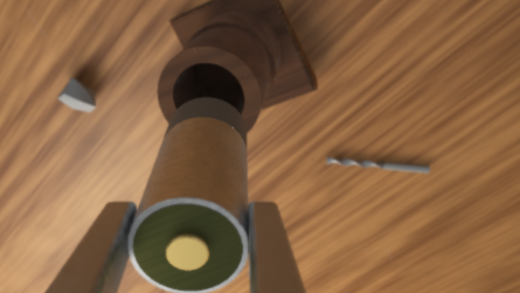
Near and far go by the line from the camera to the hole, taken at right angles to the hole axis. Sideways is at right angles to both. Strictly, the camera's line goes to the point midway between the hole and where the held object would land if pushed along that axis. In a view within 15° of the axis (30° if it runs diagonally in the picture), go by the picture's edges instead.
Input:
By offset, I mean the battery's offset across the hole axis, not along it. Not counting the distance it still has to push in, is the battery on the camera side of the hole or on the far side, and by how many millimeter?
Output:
On the far side, 2.9 mm.
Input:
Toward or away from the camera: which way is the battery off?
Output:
Away from the camera
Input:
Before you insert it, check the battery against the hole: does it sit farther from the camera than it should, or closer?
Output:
Farther
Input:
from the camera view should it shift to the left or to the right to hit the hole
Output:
to the left
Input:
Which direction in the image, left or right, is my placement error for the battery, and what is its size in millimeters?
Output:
Right, 6.1 mm
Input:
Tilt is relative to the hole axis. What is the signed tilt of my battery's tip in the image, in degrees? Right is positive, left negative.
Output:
-10°
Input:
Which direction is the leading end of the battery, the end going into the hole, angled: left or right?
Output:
left
